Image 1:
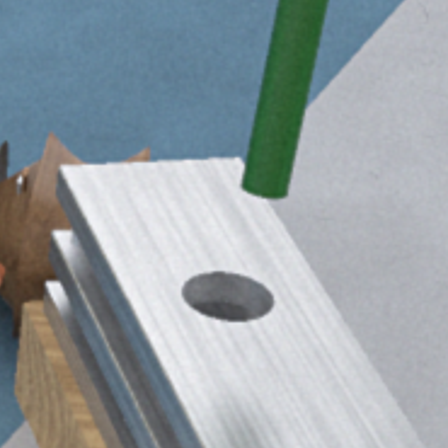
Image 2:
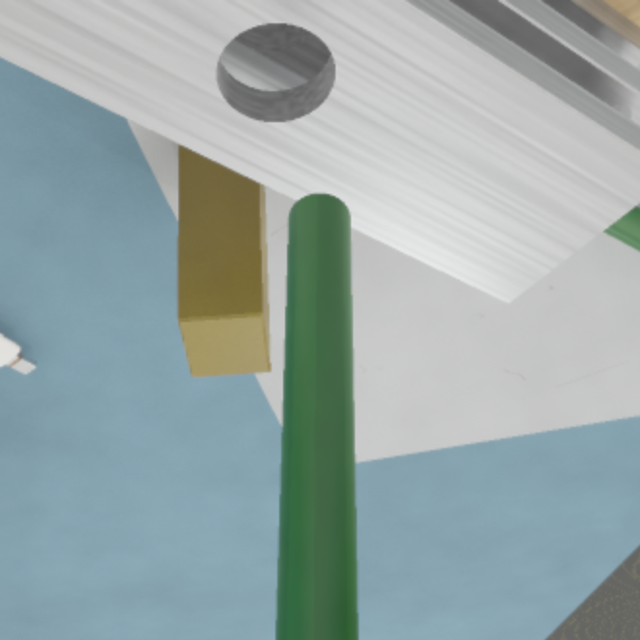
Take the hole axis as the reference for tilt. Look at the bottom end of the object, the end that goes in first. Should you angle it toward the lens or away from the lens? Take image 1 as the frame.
away

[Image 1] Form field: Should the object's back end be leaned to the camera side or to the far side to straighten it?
The back end should be leaned 9.7° to the camera side.

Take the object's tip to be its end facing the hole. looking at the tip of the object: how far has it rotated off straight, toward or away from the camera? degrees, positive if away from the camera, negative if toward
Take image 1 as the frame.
-9.7°

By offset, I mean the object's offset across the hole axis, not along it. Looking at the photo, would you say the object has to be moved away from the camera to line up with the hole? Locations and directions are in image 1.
Yes

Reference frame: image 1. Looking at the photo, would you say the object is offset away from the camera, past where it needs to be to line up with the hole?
No

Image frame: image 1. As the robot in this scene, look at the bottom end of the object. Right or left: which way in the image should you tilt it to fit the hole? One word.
right

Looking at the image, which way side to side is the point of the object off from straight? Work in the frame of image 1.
Left

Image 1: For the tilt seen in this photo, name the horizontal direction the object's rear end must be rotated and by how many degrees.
Left, 2.5°

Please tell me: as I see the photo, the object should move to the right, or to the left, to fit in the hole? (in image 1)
To the left

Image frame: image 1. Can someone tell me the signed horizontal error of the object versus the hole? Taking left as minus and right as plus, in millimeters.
+3.7 mm
